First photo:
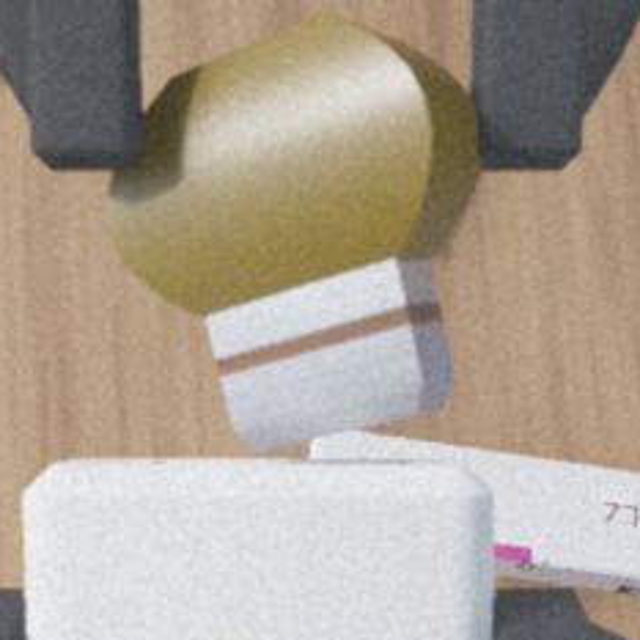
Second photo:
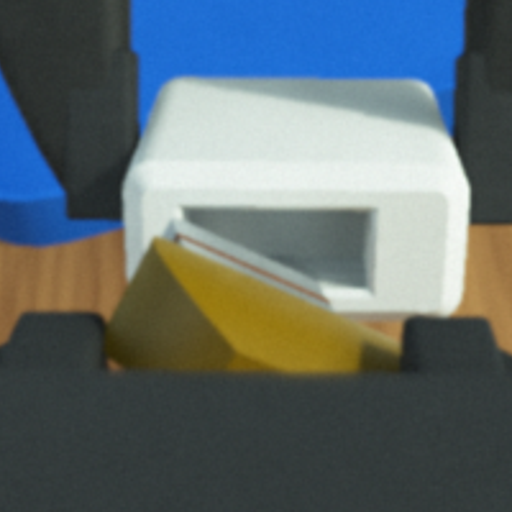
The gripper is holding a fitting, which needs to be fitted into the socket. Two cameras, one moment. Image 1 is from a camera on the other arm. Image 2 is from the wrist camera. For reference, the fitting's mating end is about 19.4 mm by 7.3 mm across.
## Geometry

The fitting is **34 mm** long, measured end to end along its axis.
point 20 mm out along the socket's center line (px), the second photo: x=273, y=321
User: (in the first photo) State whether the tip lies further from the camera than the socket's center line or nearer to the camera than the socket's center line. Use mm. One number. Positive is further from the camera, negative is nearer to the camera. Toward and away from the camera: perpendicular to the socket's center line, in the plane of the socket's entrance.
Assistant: 1
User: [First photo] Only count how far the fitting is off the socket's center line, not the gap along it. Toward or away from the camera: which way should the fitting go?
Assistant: Toward the camera
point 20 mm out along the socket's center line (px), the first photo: x=285, y=231
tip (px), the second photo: x=226, y=268
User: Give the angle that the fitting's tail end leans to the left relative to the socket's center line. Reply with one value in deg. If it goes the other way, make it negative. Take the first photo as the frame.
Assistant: 14
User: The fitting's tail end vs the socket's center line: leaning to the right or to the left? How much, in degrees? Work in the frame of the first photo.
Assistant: left, 14°
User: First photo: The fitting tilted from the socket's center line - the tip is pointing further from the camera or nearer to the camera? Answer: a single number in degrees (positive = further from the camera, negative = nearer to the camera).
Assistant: -1
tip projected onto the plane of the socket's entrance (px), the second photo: x=227, y=260
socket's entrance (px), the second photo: x=276, y=252
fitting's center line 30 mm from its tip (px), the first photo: x=270, y=92
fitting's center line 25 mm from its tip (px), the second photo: x=274, y=364
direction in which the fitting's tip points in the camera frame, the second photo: [-0.22, -0.46, 0.86]
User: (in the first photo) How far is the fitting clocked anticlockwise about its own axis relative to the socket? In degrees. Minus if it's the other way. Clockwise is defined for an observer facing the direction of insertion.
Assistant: -29
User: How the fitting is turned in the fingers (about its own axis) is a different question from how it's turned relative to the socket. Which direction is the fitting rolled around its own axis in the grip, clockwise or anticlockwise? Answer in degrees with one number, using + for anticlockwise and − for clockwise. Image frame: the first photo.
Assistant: -29
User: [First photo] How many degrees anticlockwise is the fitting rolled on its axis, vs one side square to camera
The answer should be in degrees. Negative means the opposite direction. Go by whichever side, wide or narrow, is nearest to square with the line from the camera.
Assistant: -27
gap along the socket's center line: 3 mm
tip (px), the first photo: x=348, y=430
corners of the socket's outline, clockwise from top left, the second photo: x=181, y=210, x=371, y=212, x=368, y=292, x=183, y=290
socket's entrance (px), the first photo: x=285, y=461
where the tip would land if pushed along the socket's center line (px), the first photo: x=348, y=461
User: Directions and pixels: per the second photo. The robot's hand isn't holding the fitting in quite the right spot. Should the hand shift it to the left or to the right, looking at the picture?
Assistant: It should shift it to the right.
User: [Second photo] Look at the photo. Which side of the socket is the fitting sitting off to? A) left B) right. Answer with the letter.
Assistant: A
